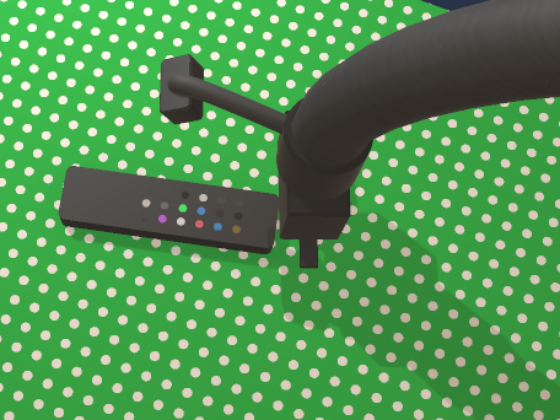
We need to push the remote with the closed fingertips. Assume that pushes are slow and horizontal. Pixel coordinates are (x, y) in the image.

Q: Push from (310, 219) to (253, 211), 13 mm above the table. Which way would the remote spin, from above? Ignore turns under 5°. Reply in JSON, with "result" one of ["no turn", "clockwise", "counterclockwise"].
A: {"result": "no turn"}
